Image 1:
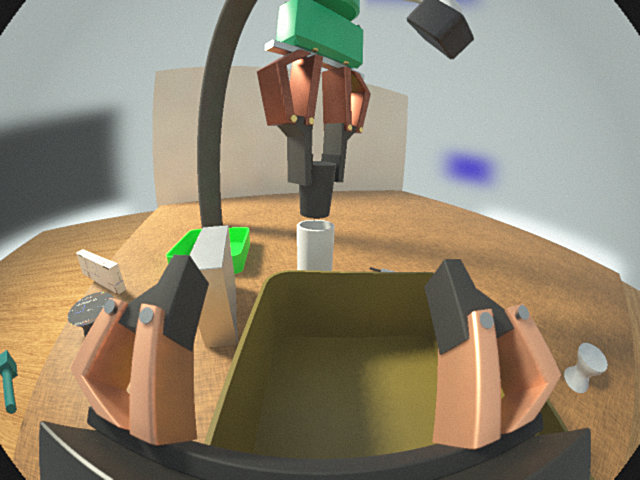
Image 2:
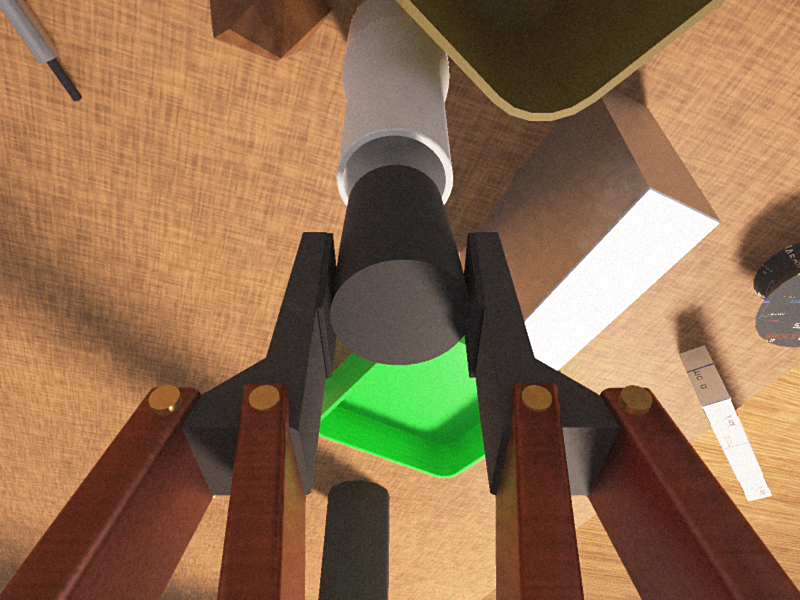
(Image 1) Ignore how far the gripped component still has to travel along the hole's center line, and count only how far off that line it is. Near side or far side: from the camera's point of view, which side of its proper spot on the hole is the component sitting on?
Far side
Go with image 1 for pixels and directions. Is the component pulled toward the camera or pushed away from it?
pushed
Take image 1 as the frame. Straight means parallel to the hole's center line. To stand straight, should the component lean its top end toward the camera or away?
away
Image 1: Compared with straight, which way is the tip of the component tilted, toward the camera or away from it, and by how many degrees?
Away from the camera, 5°
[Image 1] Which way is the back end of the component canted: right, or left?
It's canted right.
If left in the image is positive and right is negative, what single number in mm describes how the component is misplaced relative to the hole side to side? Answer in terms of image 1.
+1.3 mm
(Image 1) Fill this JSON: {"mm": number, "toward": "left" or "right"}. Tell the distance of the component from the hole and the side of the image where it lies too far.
{"mm": 1.3, "toward": "left"}
